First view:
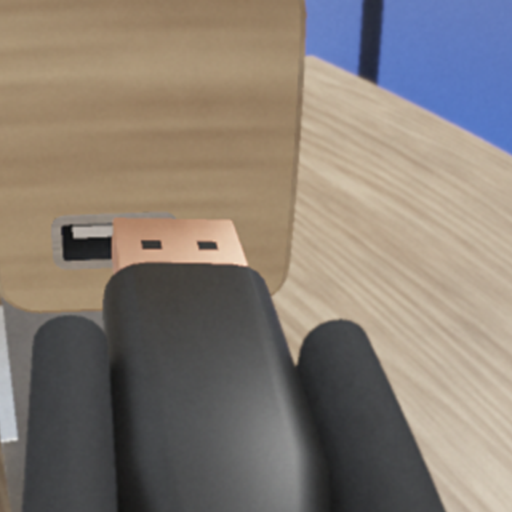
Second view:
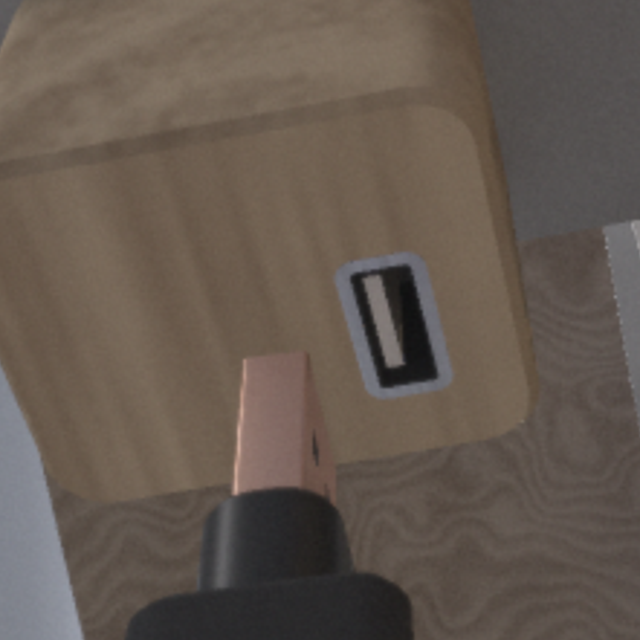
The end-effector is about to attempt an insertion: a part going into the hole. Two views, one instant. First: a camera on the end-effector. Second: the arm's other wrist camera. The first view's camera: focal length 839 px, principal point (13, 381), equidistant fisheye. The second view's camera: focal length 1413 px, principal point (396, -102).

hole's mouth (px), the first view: (114, 240)
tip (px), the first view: (171, 237)
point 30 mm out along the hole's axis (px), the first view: (129, 403)
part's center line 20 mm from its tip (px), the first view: (196, 355)
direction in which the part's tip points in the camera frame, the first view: [0.06, -0.61, 0.79]
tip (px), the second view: (290, 415)
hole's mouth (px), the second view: (395, 327)
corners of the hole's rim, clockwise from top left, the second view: (348, 273), (410, 262), (439, 378), (380, 389)
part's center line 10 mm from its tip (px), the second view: (286, 537)
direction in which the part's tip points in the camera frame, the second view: [-0.04, -0.45, 0.89]
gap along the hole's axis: 12.4 mm
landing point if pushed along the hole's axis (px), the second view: (296, 291)
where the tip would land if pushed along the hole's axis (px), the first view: (160, 186)

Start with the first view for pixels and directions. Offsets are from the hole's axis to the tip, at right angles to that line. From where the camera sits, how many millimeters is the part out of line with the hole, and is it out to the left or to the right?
6.2 mm, to the right

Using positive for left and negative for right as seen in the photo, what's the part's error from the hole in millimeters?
-6.2 mm

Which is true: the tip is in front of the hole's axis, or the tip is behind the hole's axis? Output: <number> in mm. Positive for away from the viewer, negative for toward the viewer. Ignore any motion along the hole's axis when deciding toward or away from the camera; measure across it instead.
-6.0

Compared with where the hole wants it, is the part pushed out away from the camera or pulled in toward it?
Pulled in

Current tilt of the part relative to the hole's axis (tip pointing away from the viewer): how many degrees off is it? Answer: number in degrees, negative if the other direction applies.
0

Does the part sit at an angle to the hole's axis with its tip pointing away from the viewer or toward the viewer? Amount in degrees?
0°

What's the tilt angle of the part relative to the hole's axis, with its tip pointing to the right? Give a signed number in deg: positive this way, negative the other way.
0

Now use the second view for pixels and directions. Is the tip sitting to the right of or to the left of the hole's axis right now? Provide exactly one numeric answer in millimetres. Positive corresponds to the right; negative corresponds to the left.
-7.7

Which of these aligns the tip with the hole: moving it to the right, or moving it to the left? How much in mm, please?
7.7 mm right
